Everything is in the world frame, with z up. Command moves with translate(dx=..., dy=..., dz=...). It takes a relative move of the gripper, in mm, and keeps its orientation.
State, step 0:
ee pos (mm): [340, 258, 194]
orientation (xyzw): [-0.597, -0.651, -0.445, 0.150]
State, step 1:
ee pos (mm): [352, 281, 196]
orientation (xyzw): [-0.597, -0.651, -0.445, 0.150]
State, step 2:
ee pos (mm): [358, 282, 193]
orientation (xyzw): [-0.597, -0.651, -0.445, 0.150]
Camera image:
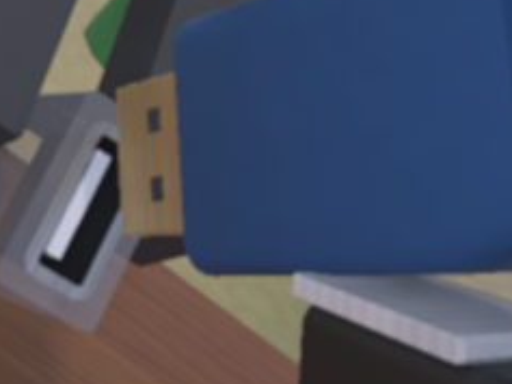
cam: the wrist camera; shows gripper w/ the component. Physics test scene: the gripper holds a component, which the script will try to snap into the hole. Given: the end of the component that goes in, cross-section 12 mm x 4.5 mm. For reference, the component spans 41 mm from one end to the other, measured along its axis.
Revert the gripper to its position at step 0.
translate(dx=-18, dy=-24, dz=1)
